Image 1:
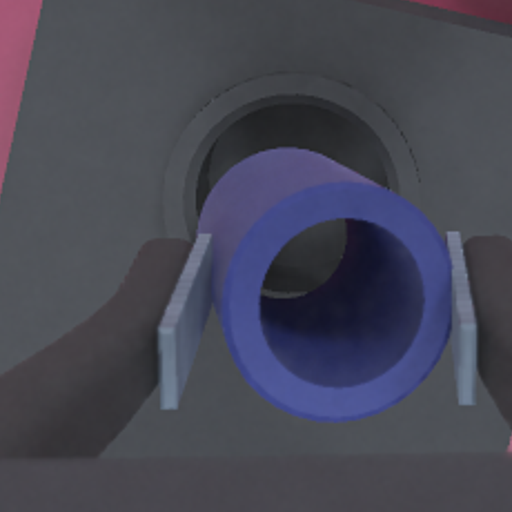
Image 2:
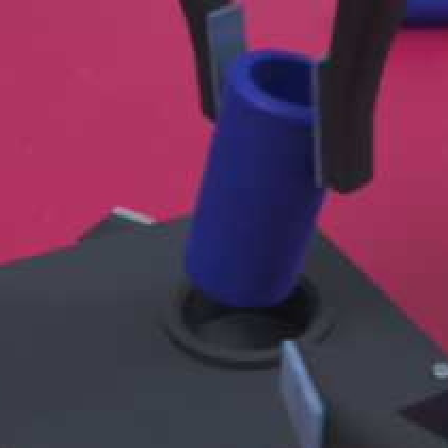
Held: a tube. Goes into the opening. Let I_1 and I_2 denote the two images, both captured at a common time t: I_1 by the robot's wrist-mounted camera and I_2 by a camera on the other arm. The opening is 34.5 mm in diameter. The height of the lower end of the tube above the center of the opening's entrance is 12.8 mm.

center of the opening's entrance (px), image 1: (292, 201)
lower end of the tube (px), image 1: (285, 236)
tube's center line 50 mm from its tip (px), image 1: (336, 295)
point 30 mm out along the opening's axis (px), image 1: (277, 249)
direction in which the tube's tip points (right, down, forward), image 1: [-0.24, 0.05, 0.97]
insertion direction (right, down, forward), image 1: [-0.03, -0.07, 1.00]
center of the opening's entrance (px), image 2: (247, 302)
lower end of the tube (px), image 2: (239, 266)
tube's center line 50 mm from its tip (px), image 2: (288, 98)
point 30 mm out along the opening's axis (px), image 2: (247, 205)
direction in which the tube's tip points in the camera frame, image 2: [-0.18, 0.80, 0.57]
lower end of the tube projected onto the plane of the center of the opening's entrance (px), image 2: (239, 306)
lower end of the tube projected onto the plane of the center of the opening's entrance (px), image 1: (291, 216)

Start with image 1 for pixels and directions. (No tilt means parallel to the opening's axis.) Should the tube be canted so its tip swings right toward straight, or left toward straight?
Right

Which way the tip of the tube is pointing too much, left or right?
It points too much to the left.

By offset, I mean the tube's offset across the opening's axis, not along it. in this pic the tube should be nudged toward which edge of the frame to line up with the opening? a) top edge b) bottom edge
a

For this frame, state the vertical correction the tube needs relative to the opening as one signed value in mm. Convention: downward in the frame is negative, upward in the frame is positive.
+3 mm

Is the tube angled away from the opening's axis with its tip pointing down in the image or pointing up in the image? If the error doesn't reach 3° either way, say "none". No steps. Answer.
down

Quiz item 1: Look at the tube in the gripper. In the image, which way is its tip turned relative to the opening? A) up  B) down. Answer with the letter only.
B

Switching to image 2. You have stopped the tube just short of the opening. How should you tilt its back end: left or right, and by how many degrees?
Left, 13°
